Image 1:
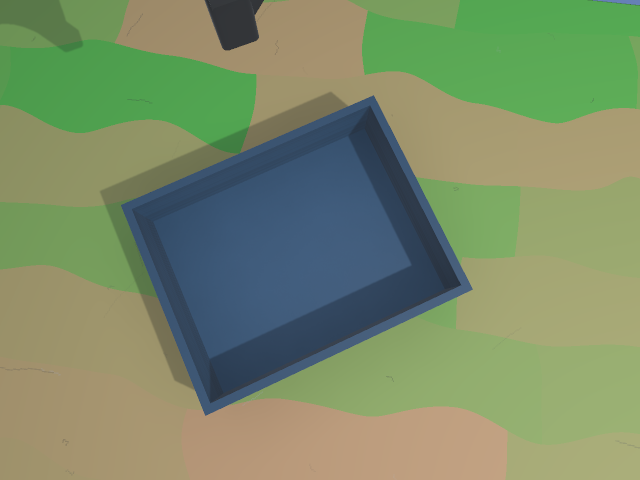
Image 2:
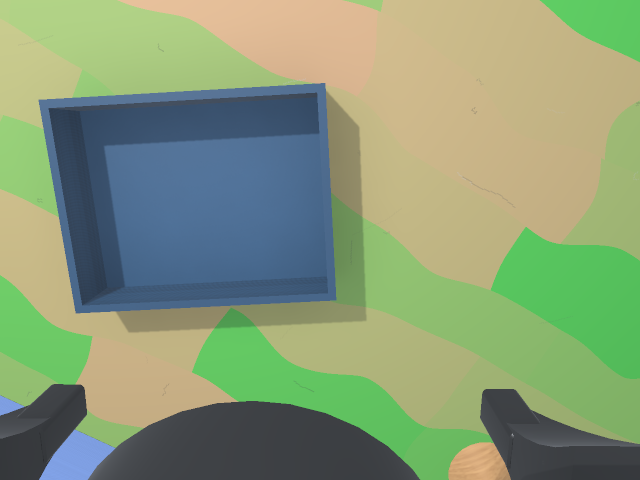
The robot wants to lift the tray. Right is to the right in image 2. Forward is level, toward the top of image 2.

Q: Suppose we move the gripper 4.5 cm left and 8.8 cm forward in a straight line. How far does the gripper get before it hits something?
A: All the way
